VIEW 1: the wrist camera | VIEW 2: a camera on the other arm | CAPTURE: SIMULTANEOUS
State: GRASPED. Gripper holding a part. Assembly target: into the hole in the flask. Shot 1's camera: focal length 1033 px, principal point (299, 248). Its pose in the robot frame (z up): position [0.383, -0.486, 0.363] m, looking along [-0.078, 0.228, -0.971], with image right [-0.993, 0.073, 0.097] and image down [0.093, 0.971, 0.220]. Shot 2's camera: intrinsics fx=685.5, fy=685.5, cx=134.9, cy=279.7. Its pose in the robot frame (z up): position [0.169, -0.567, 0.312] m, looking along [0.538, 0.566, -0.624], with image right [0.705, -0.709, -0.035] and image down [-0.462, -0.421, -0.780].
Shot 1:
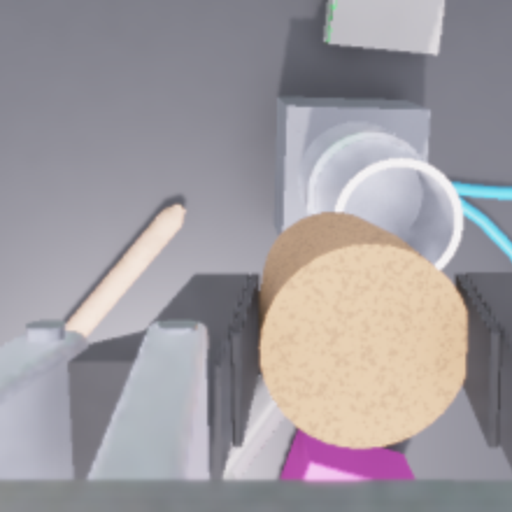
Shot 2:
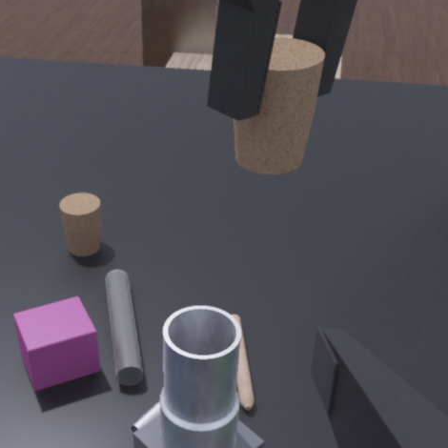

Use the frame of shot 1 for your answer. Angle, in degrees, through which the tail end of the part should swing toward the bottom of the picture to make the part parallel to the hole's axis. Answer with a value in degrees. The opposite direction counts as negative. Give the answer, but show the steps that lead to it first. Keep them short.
Leading end at (331, 278)
30 mm back along its center line: (356, 328)
If it were straight, that would be at (356, 328)
The difference has a component of 0.0 px toward the top of the picture
At about 6.35 px/mm, that's 0.0 / 6.35 = 0.0 mm
Its tail end leans asin(0.0 / 30) = 0° that way
So: 0
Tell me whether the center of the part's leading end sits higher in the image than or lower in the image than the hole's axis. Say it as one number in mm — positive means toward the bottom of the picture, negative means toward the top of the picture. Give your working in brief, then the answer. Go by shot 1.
Leading end at (331, 278), hole at (398, 223)
Gap along the axis ≈ 75.0 mm
Pushed straight in, it lands at (292, 203)
Its miss has a component of 21.9 px toward the top of the picture
Scale that way ≈ 3.91 px/mm
Offset = 21.9 / 3.91 = 5.6 mm
So: -5.6
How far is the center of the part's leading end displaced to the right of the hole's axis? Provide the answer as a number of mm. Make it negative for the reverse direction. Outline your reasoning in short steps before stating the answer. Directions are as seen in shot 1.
Leading end at (331, 278), hole at (398, 223)
Gap along the axis ≈ 75.0 mm
Pushed straight in, it lands at (292, 203)
Its miss has a component of 105.7 px to the left
Scale that way ≈ 3.94 px/mm
Offset = 105.7 / 3.94 = 26.8 mm
So: -26.8
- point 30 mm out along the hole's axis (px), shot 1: (423, 250)
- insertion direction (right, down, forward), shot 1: [-0.10, -0.22, 0.97]
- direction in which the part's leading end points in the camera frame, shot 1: [-0.10, -0.22, 0.97]
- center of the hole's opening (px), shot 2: (201, 331)
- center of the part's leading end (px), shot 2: (268, 157)
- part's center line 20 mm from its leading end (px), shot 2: (273, 107)
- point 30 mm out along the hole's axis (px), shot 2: (203, 276)
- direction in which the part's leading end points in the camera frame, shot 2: [0.03, 0.78, 0.62]
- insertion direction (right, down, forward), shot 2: [0.03, 0.78, 0.62]
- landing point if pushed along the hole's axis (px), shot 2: (253, 309)
